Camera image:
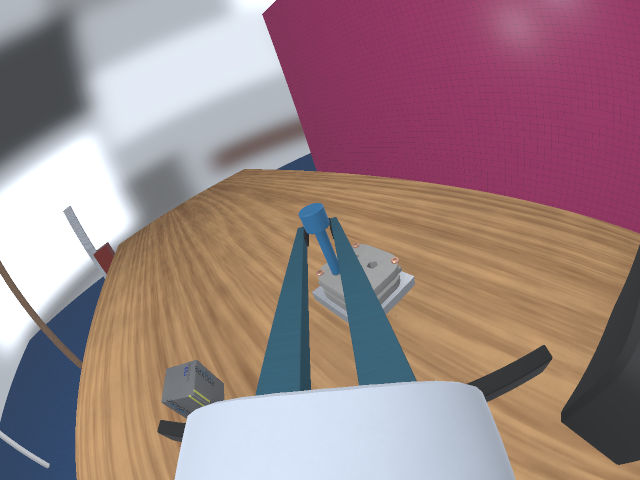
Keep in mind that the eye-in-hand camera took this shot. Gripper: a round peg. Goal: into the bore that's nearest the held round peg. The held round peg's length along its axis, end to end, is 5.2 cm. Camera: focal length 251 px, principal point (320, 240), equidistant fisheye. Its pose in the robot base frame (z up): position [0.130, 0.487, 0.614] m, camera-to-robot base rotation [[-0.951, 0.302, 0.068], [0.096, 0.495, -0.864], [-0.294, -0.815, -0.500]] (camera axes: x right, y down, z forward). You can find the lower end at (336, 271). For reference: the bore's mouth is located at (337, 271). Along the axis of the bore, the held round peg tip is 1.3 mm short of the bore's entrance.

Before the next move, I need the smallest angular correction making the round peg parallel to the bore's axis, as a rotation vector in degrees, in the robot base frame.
[0, -3, 0]
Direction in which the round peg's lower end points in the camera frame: [0.35, 0.80, 0.49]
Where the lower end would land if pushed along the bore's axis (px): (337, 273)
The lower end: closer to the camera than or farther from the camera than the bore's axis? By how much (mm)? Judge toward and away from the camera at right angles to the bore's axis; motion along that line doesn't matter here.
Closer, 2 mm
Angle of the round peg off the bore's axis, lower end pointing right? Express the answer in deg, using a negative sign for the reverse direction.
3
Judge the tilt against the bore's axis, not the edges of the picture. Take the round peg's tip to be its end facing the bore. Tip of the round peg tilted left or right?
Right
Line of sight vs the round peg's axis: 52 degrees
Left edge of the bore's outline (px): (332, 273)
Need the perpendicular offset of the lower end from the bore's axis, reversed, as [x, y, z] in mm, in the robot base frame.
[-0.3, -1.5, 0.0]
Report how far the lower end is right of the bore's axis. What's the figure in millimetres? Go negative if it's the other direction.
0
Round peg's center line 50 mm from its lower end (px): (311, 211)
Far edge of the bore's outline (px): (336, 268)
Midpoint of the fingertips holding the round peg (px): (318, 225)
